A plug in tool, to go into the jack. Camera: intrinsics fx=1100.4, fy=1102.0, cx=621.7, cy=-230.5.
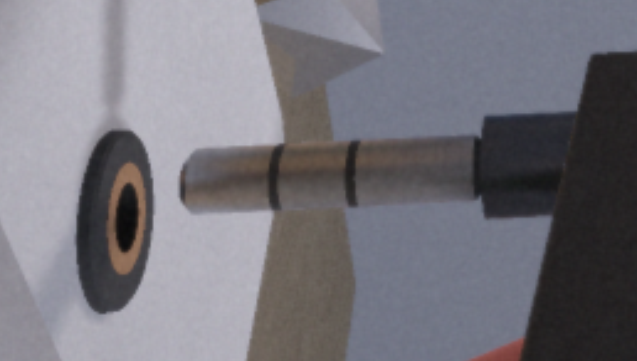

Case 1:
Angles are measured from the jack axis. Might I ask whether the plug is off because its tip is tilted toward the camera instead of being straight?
No

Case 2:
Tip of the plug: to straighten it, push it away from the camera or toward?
Toward

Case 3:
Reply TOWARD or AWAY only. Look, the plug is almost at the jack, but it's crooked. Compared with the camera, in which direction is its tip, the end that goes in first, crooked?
AWAY

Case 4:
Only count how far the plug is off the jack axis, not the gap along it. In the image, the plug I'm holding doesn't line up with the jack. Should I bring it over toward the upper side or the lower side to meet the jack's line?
lower

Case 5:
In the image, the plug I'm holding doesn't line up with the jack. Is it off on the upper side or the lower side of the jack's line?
upper

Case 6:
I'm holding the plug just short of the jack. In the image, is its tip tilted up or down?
Up

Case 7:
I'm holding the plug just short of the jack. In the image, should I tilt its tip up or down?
Down
